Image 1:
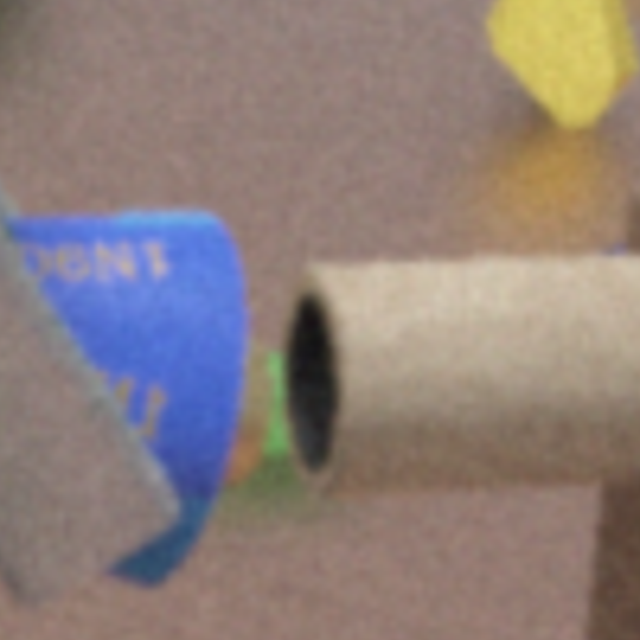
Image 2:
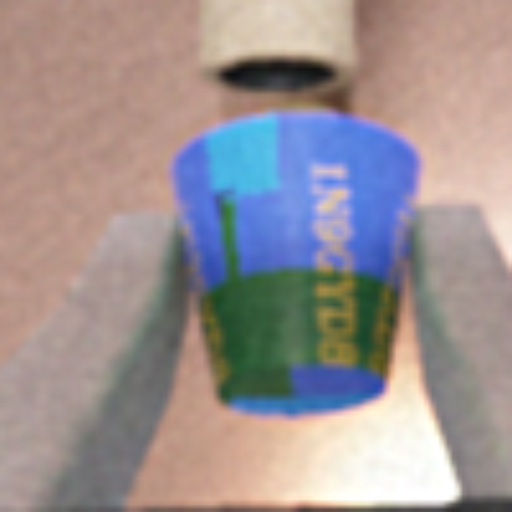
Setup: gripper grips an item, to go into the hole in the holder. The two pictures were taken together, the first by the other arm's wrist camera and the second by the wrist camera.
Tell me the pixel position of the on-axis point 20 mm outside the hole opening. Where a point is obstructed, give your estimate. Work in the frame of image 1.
(49, 394)
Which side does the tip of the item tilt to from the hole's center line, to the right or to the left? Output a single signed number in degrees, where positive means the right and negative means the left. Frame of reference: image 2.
0
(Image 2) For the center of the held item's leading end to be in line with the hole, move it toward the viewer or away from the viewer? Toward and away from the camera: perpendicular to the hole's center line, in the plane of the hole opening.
Toward
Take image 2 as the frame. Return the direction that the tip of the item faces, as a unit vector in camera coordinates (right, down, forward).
[-0.04, -0.87, 0.49]
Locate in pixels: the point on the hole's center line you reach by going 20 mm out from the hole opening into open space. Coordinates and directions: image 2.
(279, 251)
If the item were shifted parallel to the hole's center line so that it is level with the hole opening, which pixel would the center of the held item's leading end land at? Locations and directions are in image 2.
(294, 78)
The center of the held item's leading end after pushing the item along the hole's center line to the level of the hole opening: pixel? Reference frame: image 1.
(316, 409)
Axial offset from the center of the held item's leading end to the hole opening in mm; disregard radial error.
5.5 mm
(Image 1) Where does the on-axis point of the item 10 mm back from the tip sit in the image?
(119, 392)
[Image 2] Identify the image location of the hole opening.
(277, 75)
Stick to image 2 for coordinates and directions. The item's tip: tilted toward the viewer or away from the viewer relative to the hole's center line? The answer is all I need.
Away
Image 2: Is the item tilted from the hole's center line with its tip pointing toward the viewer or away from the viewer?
Away
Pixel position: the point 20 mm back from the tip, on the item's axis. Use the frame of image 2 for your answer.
(299, 292)
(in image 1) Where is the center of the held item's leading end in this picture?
(245, 412)
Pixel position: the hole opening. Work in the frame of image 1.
(310, 383)
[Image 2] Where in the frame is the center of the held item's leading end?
(295, 125)
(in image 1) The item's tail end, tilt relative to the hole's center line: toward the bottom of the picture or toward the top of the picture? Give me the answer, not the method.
Up
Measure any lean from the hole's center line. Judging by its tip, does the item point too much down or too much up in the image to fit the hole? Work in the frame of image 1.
down
